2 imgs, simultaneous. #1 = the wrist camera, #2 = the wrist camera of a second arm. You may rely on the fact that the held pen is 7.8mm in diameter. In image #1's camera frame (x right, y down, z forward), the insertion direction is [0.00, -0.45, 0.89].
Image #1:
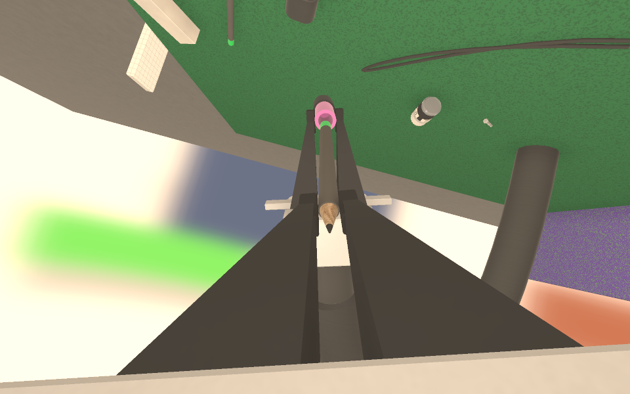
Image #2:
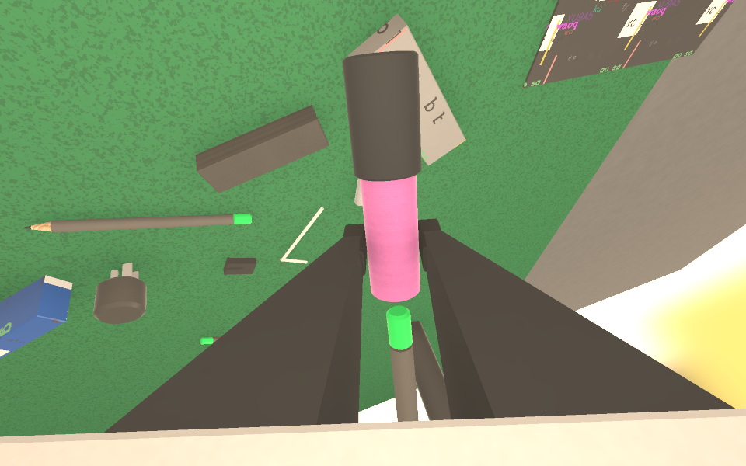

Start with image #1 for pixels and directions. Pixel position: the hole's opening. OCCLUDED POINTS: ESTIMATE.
(325, 120)
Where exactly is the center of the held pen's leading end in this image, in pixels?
(325, 125)
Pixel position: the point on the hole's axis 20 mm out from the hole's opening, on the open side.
(326, 126)
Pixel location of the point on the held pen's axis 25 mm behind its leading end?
(325, 135)
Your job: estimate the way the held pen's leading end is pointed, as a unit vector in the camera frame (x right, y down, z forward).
[0.02, -0.47, 0.88]
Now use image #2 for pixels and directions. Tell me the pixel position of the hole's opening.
(395, 287)
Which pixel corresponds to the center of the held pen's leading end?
(397, 310)
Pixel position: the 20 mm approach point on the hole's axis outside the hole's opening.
(398, 338)
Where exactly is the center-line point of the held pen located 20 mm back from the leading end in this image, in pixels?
(402, 359)
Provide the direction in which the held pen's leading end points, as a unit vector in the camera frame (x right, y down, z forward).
[-0.10, -0.93, -0.36]
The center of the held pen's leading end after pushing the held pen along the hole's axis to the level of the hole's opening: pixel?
(396, 291)
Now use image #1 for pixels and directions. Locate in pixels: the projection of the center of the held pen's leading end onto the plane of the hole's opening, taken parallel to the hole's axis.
(325, 123)
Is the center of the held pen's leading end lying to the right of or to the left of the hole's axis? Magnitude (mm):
0.2 mm left
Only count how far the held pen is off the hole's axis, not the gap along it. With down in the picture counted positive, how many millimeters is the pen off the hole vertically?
2.1 mm
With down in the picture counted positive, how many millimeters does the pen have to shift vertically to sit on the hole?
-2.1 mm
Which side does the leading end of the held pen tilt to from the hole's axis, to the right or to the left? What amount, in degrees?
1 deg right
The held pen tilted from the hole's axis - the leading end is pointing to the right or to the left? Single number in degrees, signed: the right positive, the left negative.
1
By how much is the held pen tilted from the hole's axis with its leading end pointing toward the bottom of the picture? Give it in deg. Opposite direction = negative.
-1
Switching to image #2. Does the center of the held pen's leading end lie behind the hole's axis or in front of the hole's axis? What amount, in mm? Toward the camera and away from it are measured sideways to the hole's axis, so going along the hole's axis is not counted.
2.1 mm in front
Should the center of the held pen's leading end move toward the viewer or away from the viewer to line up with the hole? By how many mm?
2.1 mm away
